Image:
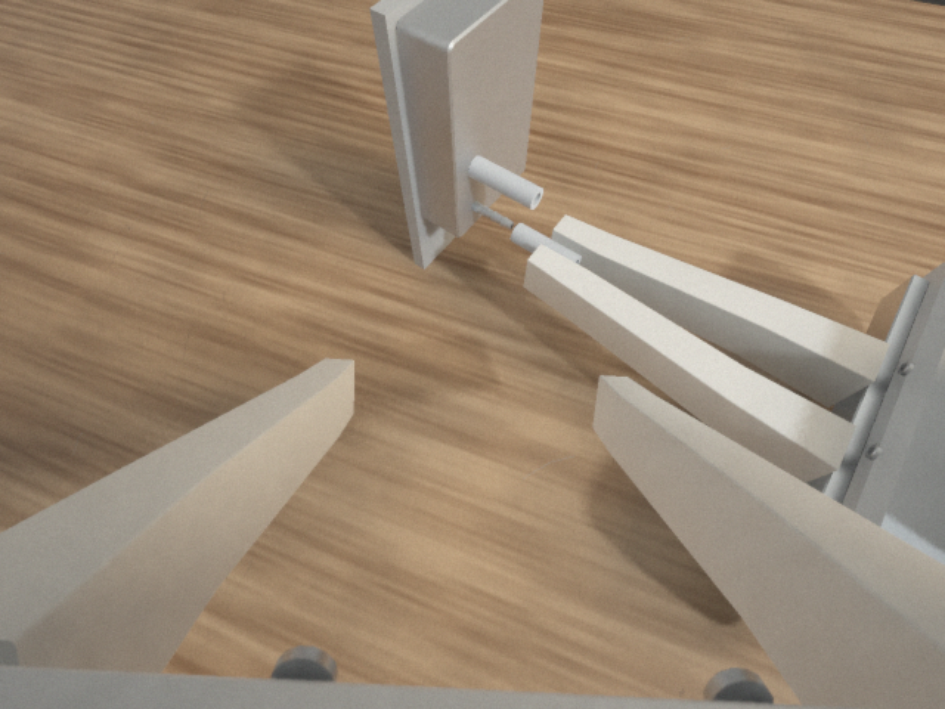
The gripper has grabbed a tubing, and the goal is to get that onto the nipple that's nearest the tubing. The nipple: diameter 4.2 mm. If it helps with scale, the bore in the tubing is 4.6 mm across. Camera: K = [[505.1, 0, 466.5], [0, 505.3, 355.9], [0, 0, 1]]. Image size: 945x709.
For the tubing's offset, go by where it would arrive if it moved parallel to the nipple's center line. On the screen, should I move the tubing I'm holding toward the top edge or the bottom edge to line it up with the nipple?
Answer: top
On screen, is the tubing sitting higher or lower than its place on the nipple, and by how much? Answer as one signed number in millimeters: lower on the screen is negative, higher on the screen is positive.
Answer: -1.2 mm
